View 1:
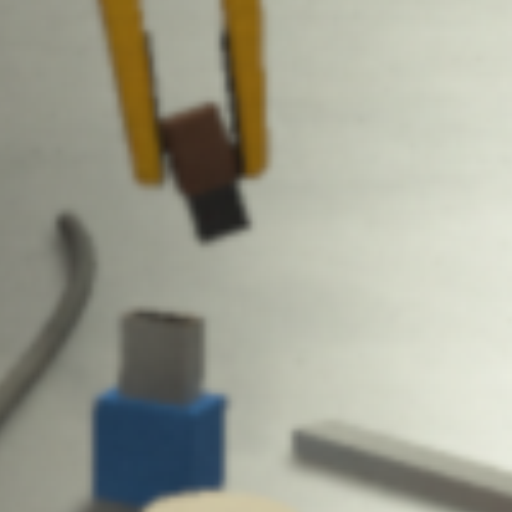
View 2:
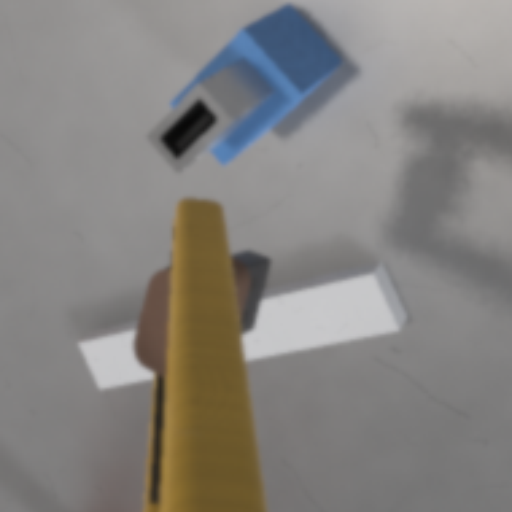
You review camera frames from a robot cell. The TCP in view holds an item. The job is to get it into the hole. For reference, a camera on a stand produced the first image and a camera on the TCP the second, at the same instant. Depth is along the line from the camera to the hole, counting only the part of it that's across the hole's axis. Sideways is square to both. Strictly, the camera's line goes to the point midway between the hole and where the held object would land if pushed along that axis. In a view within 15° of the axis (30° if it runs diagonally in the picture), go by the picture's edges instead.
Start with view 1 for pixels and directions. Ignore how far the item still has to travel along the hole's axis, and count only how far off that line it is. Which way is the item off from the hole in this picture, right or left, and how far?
Right, 13 mm
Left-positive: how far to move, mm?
13 mm
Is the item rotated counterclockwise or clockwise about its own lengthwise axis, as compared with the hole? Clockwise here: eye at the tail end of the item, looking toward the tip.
Counterclockwise
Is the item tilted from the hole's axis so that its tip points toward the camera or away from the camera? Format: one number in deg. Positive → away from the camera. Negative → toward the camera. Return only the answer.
+5
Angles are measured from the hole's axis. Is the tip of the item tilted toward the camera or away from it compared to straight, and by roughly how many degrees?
Away from the camera, 5°
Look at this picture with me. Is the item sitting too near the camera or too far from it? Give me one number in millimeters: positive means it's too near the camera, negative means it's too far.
-24 mm
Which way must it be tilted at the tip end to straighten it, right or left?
left
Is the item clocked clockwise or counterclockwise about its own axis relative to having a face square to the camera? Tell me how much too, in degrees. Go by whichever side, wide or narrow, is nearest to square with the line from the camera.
Can't tell exactly from this view: somewhere between 4° clockwise and 41° counterclockwise. A closer look or another angle would help.
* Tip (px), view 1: (224, 234)
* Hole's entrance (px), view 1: (163, 317)
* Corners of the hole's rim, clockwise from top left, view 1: (131, 316), (142, 311), (194, 318), (184, 323)
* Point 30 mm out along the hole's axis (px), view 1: (167, 181)
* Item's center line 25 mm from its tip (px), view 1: (192, 131)
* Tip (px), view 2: (250, 289)
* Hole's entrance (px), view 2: (188, 129)
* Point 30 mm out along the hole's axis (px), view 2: (91, 194)
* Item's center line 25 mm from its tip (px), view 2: (179, 317)
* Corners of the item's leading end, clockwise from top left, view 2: (247, 249), (272, 258), (254, 330), (229, 319)
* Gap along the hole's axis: 13 mm
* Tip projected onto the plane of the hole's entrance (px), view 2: (283, 253)
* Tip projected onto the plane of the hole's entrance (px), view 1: (222, 292)
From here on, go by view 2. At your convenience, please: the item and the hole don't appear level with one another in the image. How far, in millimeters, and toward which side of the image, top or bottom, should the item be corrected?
Toward the top, 27 mm
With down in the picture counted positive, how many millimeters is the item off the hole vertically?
27 mm
